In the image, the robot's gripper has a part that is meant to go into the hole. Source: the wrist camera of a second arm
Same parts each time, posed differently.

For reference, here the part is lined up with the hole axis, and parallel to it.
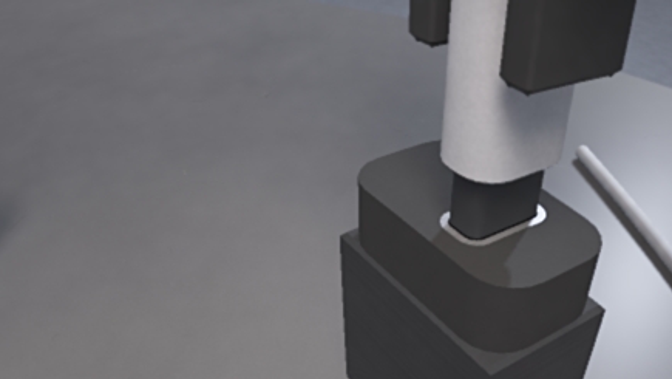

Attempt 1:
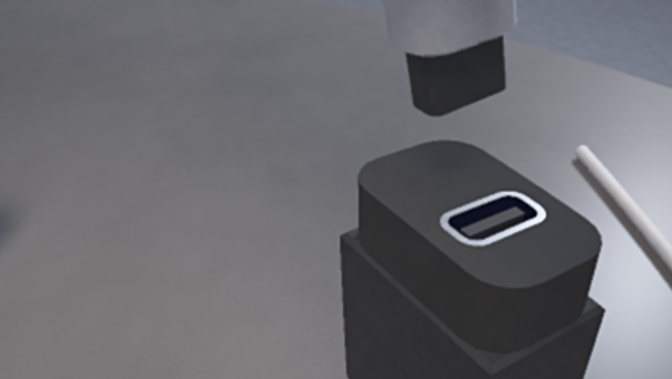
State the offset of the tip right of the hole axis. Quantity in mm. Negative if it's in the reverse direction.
-7.5
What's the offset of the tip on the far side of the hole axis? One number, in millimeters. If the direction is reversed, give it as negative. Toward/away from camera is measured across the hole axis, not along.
8.9

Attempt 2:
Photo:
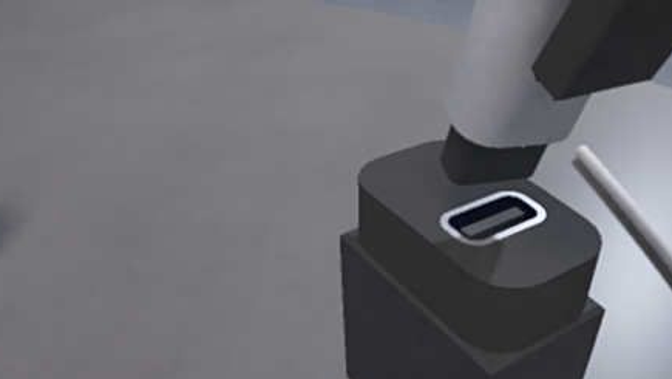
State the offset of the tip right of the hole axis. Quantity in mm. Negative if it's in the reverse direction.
-2.1
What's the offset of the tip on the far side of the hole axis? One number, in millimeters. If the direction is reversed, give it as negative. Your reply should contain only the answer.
2.2

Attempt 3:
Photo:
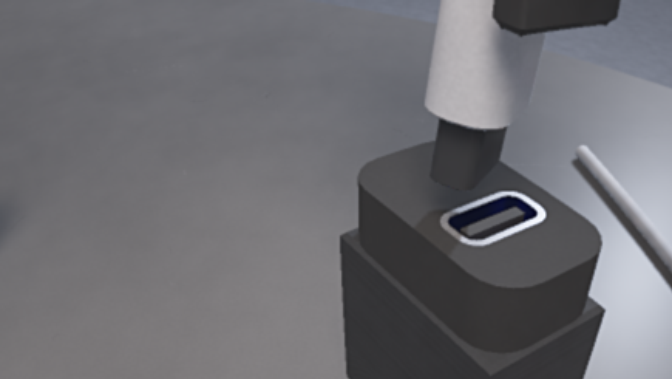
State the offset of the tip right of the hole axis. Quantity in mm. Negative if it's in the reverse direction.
-5.4
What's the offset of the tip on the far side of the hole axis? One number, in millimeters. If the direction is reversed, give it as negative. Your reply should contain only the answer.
2.6

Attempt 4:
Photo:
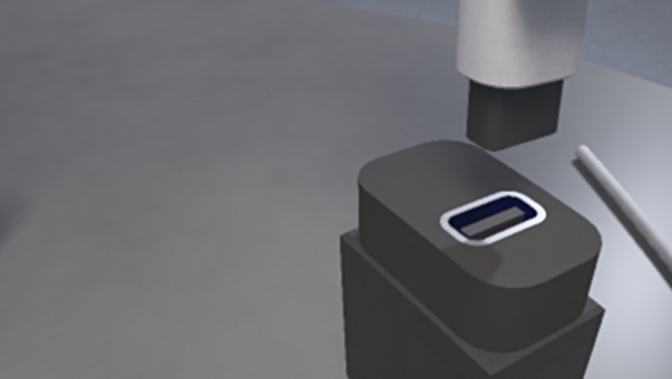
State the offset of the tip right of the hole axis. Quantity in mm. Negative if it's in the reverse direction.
1.1
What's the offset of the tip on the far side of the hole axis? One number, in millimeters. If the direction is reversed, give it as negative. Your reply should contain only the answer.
5.7

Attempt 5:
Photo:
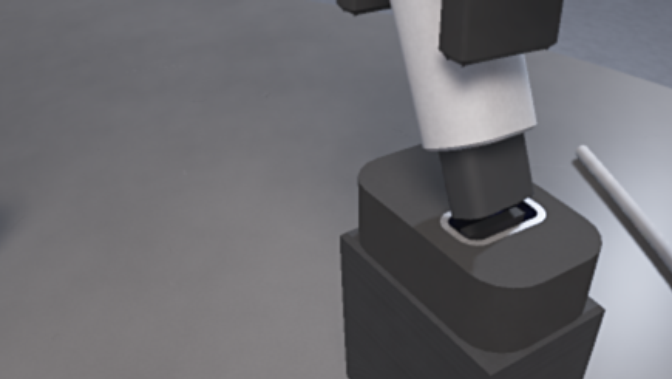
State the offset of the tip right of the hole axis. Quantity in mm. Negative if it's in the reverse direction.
-0.2
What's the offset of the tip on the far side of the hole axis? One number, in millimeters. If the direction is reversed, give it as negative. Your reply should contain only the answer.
0.1

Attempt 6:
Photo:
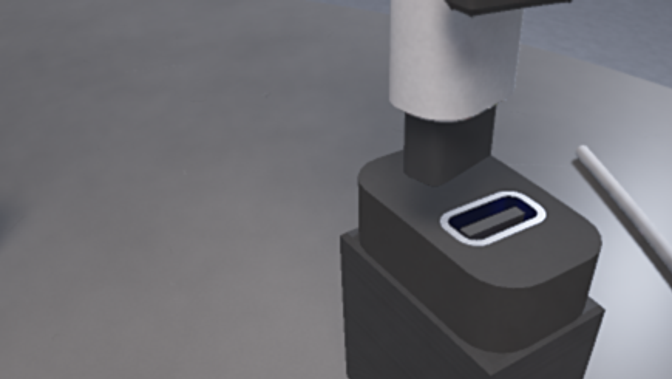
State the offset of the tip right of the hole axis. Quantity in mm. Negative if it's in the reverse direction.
-8.0
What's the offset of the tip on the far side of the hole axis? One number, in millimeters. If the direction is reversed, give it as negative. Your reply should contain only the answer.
-2.3

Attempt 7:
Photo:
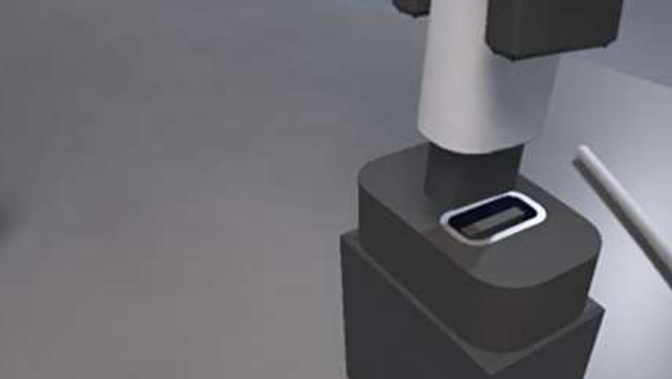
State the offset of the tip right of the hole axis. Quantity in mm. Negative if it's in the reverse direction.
-4.4
